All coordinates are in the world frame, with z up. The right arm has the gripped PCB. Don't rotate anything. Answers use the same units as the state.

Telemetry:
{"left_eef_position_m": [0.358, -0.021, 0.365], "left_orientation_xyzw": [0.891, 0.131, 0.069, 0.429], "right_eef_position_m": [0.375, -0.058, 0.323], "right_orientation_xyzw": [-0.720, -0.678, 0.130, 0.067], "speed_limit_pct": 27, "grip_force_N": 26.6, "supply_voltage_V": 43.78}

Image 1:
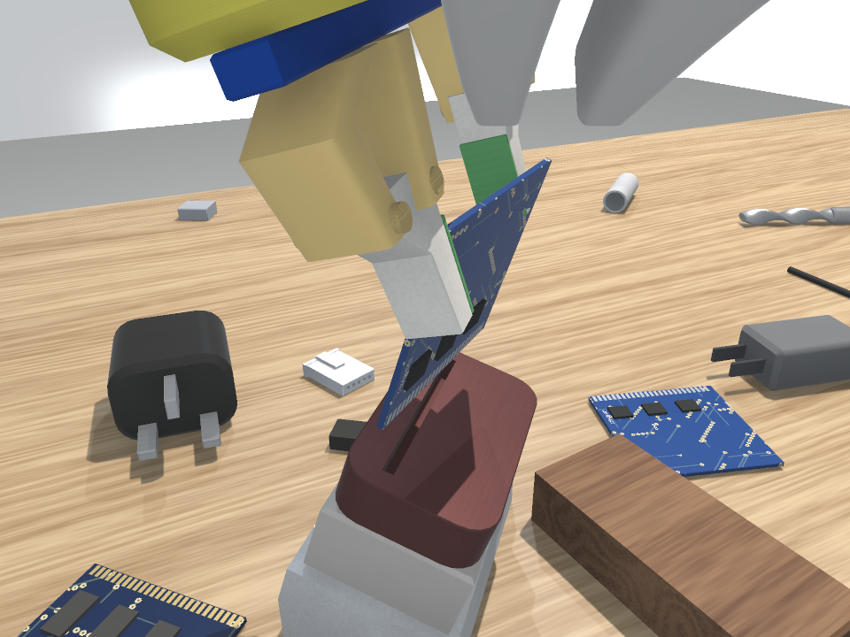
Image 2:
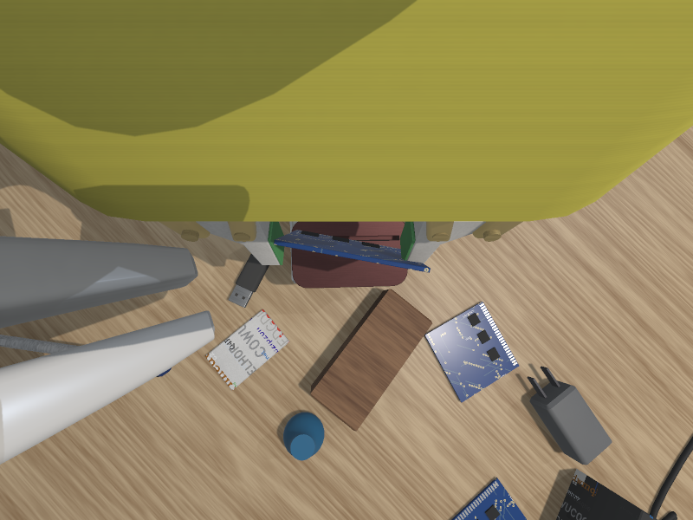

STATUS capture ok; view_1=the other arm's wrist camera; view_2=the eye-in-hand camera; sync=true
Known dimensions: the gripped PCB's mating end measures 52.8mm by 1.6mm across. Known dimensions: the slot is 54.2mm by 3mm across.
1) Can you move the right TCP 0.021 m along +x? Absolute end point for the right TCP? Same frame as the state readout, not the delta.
[0.396, -0.058, 0.323]

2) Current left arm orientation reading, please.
[0.891, 0.131, 0.069, 0.429]
